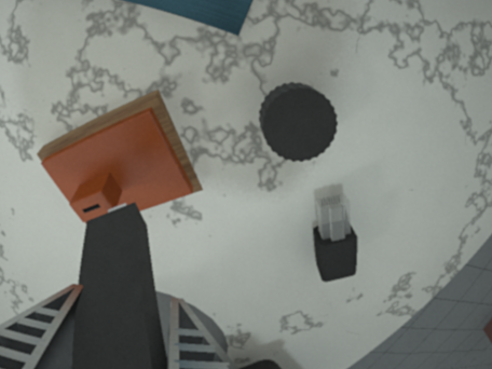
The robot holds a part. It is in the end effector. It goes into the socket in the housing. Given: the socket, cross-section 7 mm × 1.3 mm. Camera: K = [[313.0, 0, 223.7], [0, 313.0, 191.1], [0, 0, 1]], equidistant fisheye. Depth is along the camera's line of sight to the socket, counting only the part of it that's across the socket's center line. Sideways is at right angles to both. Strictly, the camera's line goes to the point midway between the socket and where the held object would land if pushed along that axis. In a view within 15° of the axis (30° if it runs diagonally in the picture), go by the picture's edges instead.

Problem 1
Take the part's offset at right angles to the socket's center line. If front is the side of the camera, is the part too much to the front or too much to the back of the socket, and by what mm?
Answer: Too much to the front, 7.5 mm.

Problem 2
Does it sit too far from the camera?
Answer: No.

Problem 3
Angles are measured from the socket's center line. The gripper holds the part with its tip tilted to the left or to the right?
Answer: The tip is tilted to the left.

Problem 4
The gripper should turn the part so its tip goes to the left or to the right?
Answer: So the tip goes to the right.

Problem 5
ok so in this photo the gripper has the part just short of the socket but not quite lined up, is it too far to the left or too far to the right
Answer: too far to the right

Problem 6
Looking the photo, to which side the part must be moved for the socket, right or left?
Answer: Left

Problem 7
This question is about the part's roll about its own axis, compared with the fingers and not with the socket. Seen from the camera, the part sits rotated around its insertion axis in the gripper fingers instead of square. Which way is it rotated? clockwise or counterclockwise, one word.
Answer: counterclockwise

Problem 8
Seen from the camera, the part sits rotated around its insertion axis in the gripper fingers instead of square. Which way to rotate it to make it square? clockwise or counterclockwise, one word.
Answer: clockwise

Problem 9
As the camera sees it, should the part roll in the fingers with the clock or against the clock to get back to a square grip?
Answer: with the clock

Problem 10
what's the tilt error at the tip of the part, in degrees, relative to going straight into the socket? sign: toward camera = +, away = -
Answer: -11.4°

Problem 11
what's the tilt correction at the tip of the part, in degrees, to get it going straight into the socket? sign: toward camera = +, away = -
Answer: +11.4°

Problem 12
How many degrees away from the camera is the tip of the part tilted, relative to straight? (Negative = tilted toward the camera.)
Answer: 11.4°
